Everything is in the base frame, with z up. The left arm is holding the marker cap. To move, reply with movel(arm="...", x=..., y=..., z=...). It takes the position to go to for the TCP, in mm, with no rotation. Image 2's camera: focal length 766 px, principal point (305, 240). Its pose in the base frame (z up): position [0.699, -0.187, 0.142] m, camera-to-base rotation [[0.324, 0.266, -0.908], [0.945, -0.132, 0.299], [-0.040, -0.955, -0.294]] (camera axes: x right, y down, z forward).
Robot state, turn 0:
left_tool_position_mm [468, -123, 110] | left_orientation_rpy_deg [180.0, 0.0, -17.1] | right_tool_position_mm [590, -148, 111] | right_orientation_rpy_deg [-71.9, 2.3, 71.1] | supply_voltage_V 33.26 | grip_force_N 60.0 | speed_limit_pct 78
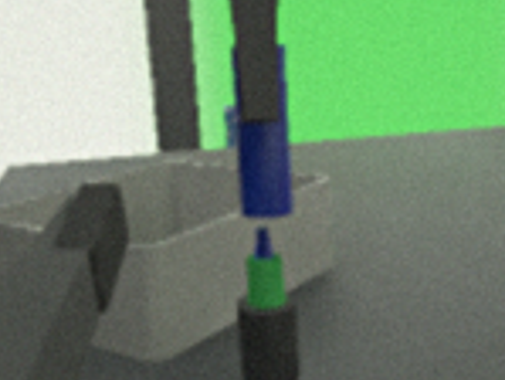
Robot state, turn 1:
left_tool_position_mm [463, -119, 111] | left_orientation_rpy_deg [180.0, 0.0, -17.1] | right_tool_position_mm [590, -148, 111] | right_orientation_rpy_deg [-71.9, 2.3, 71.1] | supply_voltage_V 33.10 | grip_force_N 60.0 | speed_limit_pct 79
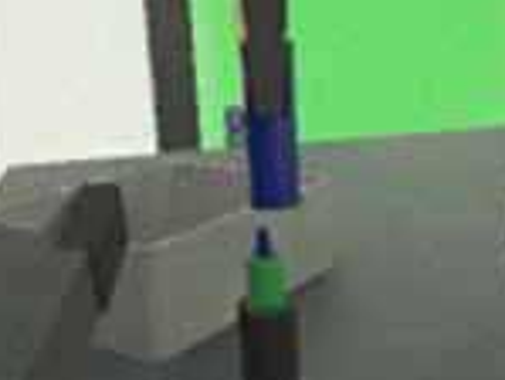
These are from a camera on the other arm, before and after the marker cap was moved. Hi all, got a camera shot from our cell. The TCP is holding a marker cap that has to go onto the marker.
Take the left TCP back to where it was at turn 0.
movel(arm="left", x=468, y=-123, z=110)
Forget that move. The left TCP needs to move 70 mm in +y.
movel(arm="left", x=463, y=-49, z=111)
